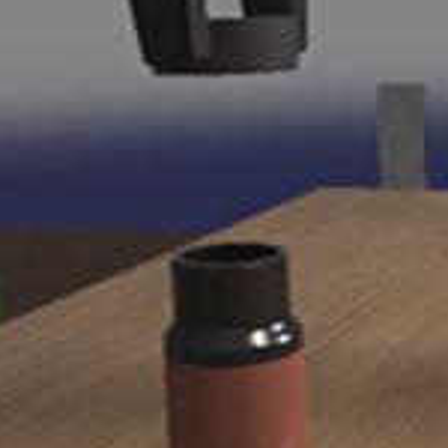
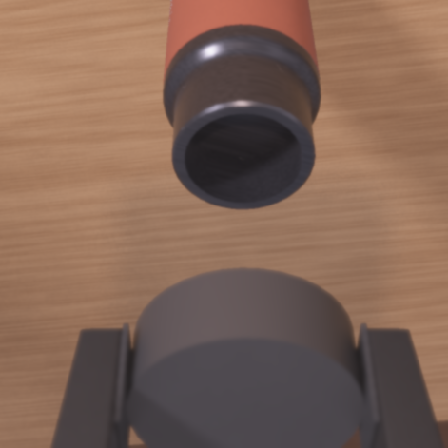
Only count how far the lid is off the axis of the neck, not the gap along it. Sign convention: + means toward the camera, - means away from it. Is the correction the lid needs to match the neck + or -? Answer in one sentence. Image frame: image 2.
The correction is -.

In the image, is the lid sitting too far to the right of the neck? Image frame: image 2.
No

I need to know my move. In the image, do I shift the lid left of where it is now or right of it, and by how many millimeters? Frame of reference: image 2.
Right of it, 0.7 mm
